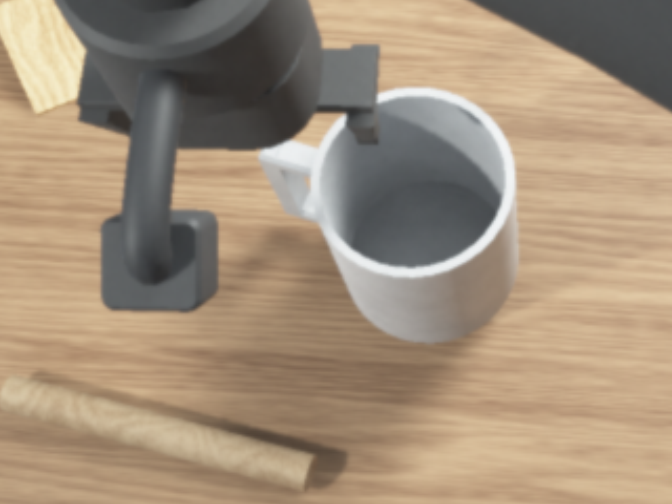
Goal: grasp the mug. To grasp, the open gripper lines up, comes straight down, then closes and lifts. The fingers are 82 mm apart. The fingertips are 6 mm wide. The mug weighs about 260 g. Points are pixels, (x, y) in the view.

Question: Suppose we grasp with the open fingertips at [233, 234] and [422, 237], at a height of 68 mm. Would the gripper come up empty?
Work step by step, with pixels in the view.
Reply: Way in: clear.
The fingers overlap it by 32 mm from their tips.
Width at the pads: 7 mm
Once gripped, the pads press on it head-on.
Weight: about 260 g
Center of mass: [411, 223], 36 mm horizontally from the middle of where it's gripped
The pads can hold that.
Answer: No.
